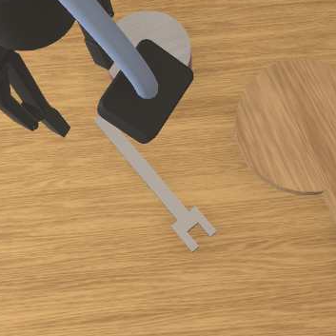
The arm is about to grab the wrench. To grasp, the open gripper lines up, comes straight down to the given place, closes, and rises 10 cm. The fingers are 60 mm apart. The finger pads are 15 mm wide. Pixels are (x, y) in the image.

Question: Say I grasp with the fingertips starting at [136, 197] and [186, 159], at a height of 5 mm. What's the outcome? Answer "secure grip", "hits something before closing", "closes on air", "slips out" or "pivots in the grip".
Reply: secure grip
